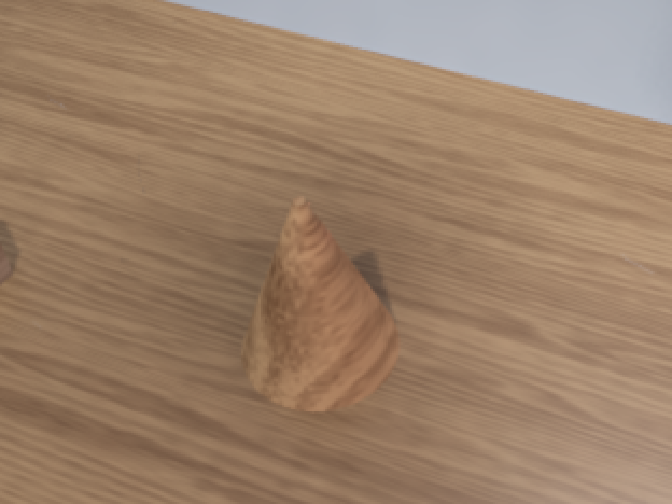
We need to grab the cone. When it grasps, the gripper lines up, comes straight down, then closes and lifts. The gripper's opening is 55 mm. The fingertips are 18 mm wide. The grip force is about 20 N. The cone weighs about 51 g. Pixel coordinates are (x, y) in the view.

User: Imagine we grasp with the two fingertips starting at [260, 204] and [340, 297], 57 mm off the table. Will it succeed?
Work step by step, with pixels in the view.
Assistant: Way in: clear.
The fingers overlap it by 24 mm from their tips.
Width at the pads: 20 mm
Once gripped, the pads press on it about 20° from head-on.
Weight: about 51 g
Center of mass: [315, 310], 1 mm horizontally from the middle of where it's gripped
The pads can hold that.
Answer: Yes
